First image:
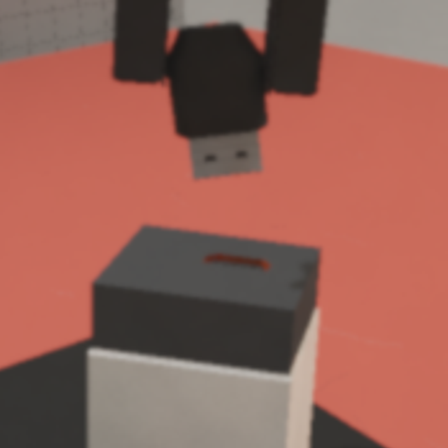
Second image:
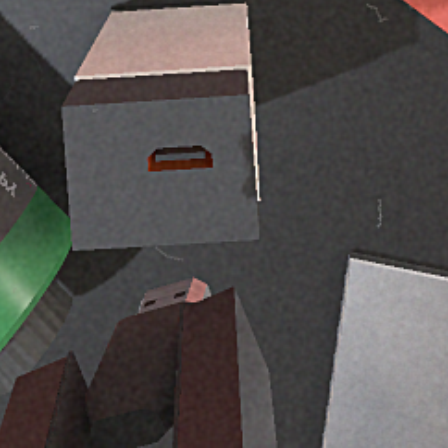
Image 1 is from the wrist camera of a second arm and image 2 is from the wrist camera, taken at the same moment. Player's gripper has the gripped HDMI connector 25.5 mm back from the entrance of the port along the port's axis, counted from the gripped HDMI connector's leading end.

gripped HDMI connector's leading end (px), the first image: (227, 173)
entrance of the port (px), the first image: (238, 261)
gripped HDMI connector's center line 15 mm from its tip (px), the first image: (219, 101)
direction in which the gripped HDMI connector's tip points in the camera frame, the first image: [0.06, 0.94, 0.34]
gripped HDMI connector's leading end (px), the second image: (174, 294)
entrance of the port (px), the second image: (179, 158)
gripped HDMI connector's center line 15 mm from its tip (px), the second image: (153, 355)
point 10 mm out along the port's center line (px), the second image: (176, 182)
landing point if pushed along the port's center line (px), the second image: (184, 217)
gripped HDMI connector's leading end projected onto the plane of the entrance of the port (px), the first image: (222, 286)

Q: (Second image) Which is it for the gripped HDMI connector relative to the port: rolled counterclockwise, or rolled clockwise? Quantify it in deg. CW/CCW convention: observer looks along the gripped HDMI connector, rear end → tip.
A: 18° counterclockwise

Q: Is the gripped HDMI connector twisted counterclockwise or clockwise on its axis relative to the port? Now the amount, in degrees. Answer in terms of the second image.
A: 18° counterclockwise

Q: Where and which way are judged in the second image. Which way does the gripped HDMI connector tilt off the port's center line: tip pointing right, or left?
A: right

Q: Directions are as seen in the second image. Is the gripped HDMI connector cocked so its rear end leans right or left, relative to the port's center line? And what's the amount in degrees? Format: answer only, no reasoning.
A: 9° left

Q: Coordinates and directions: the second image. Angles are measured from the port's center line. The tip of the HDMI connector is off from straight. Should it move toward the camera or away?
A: away

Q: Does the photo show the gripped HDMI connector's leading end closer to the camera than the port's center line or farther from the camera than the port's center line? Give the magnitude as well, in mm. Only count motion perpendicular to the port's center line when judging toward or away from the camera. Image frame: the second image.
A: 13.0 mm farther

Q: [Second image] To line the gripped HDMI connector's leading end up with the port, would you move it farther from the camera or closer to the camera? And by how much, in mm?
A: 13.0 mm closer

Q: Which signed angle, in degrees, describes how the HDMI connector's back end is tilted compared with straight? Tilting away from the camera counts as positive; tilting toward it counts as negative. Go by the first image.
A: +2°

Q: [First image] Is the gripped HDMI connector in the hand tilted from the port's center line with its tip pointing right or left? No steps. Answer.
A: right

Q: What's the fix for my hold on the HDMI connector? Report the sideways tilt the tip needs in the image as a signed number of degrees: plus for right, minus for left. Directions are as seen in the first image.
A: -9°
